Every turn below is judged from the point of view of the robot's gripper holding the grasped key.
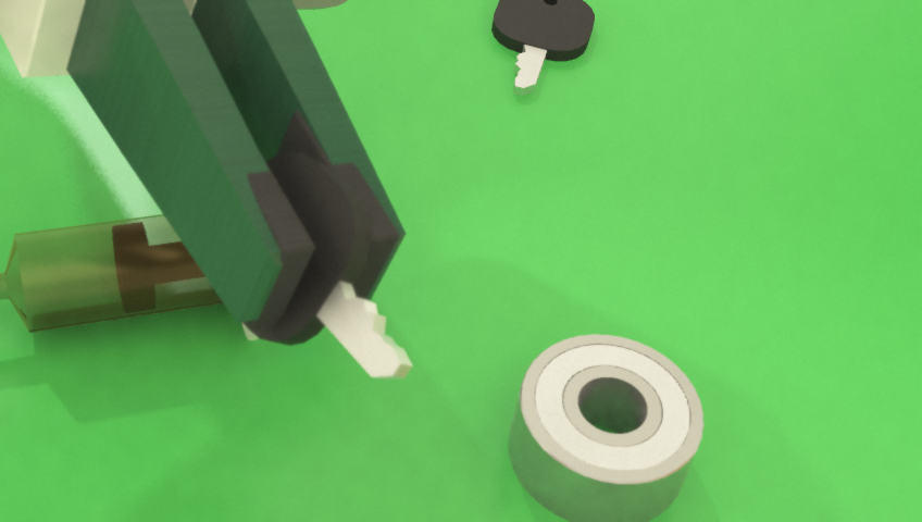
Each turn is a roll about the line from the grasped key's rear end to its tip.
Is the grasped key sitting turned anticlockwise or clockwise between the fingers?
anticlockwise
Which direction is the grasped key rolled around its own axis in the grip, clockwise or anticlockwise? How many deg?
anticlockwise, 23.6°
